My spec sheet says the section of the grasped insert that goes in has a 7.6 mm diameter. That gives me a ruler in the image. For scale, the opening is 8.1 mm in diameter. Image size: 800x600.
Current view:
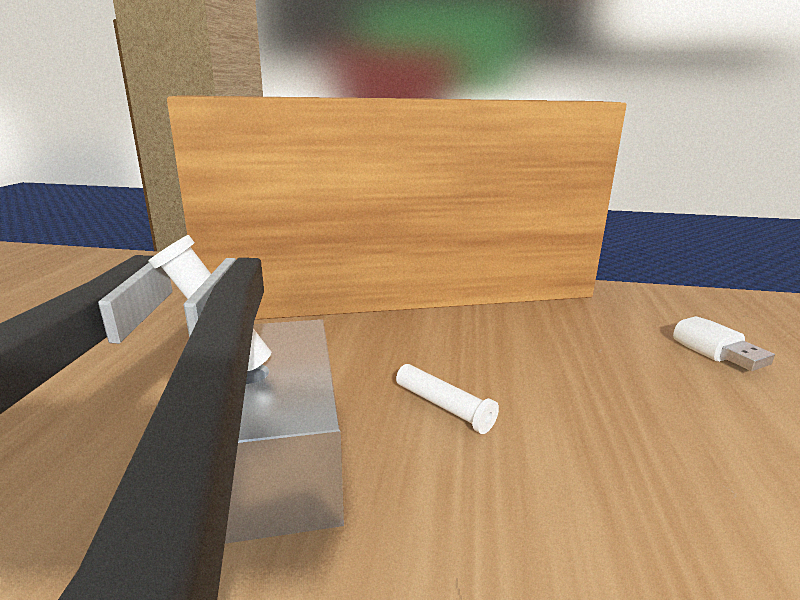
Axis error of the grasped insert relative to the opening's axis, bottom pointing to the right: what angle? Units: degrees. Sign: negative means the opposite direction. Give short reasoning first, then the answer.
Bottom at [258, 360]
30 mm back along its center line: [179, 261]
If it were straight, that would be at [246, 244]
The difference has a component of 68.9 px to the left
At about 4.7 px/mm, that's 68.9 / 4.7 = 14.7 mm
Its tail end leans asin(14.7 / 30) = 29° that way, so its bottom points to the right
So: 29
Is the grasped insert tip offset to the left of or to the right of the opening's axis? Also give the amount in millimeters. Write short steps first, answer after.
Bottom at [258, 360], opening at [248, 373]
Gap along the axis ≈ 3.4 mm
Pushed straight in, it lands at [259, 372]
Its miss has a component of 10.7 px to the right
Scale that way ≈ 4.17 px/mm
Offset = 10.7 / 4.17 = 2.6 mm
So: 2.6 mm right
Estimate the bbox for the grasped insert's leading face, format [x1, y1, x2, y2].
[245, 350, 271, 371]
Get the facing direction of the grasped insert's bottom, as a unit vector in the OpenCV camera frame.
[0.49, 0.79, 0.37]
